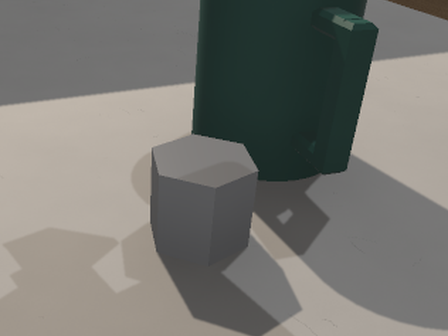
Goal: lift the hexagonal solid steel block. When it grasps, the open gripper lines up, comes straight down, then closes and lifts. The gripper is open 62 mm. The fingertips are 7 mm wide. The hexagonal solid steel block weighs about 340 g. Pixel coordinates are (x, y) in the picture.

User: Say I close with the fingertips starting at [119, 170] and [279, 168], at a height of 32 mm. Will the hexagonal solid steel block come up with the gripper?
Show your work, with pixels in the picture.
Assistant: Way in: clear.
The fingers overlap it by 3 mm from their tips.
Width at the pads: 37 mm
Once gripped, the pads press on it head-on.
Weight: about 340 g
Center of mass: [200, 197], 2 mm horizontally from the middle of where it's gripped
The pads can hold that.
Answer: Yes
